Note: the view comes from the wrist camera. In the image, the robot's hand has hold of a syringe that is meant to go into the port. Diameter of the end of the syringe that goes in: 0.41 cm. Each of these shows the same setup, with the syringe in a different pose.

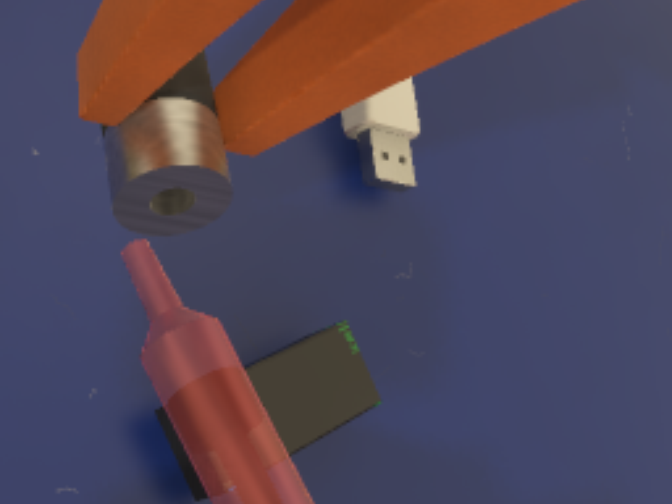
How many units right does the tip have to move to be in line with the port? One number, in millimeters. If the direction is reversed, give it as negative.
5
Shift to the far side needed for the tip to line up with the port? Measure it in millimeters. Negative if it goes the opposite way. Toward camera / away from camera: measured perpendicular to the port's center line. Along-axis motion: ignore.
6
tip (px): [133, 247]
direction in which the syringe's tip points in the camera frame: [-0.47, -0.86, 0.19]

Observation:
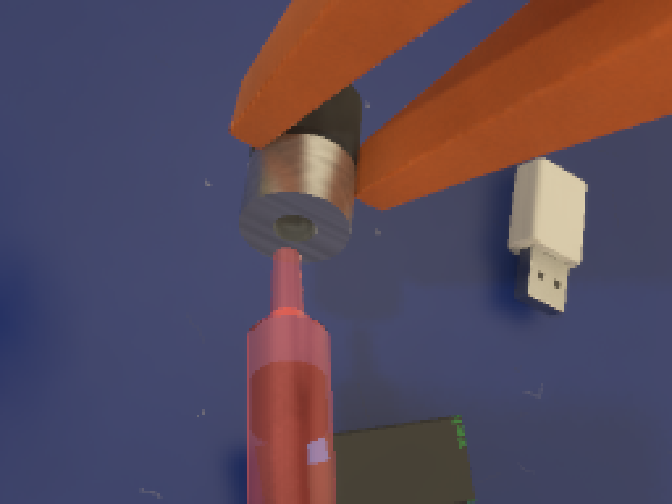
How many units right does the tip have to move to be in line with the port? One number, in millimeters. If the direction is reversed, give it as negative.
1
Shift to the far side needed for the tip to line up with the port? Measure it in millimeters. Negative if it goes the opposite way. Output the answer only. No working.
5
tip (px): [286, 256]
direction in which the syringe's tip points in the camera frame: [-0.06, -0.84, 0.54]

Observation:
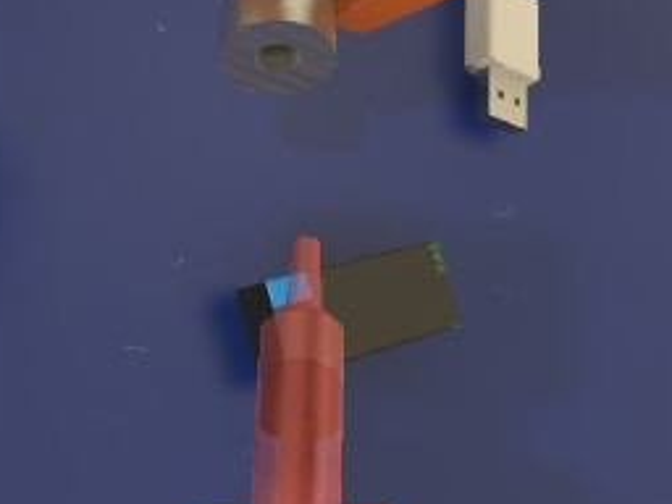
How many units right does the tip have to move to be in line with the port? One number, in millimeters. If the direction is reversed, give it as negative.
-3
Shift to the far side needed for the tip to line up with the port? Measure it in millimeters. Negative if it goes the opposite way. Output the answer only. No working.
-7
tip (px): [306, 244]
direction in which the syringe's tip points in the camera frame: [0.00, -0.88, 0.48]

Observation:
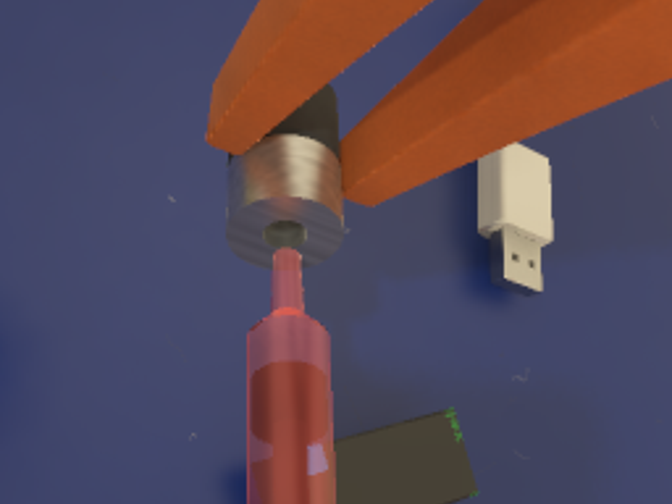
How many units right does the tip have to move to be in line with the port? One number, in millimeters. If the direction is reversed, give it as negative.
0
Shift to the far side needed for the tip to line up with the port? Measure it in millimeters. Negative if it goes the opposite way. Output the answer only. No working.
0
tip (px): [286, 256]
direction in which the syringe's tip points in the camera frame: [-0.06, -0.84, 0.54]

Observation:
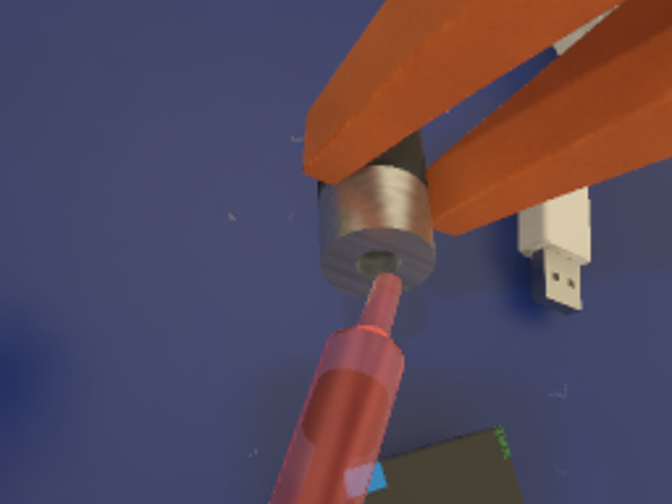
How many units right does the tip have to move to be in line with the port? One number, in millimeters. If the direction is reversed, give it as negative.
-1
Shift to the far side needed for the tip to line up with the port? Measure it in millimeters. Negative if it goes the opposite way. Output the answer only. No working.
1
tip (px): [389, 282]
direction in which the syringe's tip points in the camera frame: [0.24, -0.75, 0.62]

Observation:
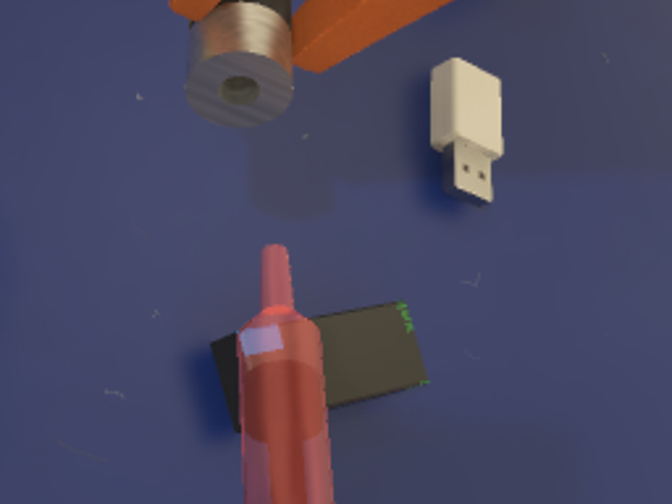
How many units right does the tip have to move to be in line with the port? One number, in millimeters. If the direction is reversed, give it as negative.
-4
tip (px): [274, 252]
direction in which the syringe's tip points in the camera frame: [-0.10, -0.85, 0.52]

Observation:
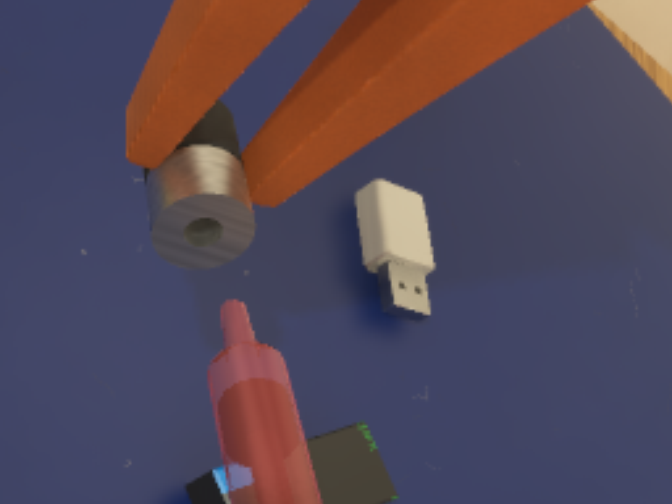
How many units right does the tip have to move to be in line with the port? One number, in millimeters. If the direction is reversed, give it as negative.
-2
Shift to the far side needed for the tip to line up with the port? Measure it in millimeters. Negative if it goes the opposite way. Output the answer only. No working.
3
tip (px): [232, 309]
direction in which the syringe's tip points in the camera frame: [-0.23, -0.65, 0.72]
